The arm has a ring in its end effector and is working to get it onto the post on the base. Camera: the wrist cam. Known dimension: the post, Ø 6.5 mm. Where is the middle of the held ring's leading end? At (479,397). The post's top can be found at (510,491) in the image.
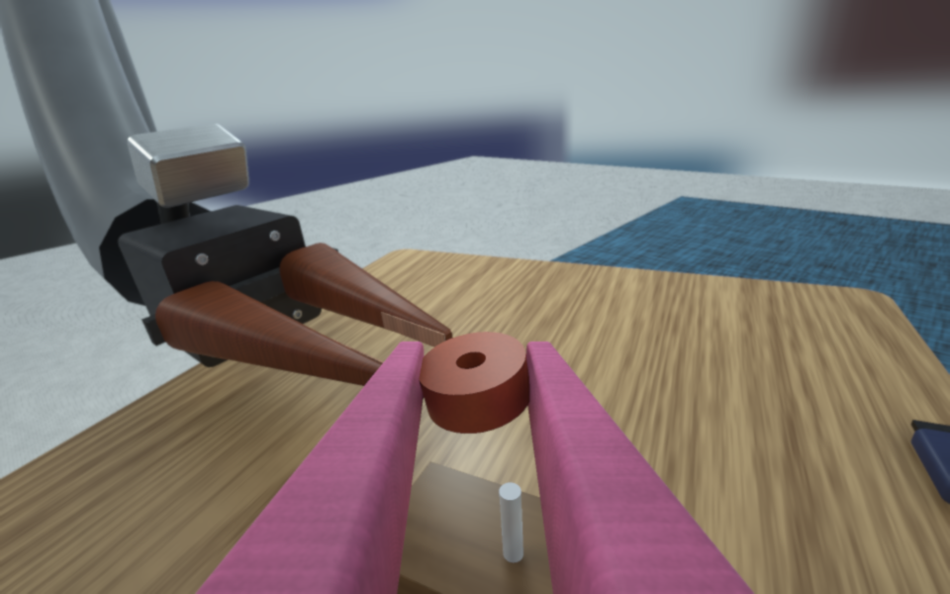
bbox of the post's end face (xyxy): [499, 482, 521, 499]
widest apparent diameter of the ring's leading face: 106 px
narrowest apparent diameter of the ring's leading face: 64 px
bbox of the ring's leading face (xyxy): [428, 367, 531, 434]
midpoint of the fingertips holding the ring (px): (474,363)
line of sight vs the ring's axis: 54°
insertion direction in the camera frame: [0.07, 0.91, 0.41]
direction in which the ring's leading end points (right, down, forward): [0.18, 0.89, 0.42]
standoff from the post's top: 39.1 mm
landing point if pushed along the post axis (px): (488,511)
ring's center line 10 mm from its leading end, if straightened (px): (476,363)
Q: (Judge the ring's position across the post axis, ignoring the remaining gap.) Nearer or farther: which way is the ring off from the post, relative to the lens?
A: Nearer
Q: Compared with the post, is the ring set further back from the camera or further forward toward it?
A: Further forward
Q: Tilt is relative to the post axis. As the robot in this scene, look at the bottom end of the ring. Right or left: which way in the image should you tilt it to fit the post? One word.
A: left
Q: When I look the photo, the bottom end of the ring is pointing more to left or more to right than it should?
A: right
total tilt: 7°
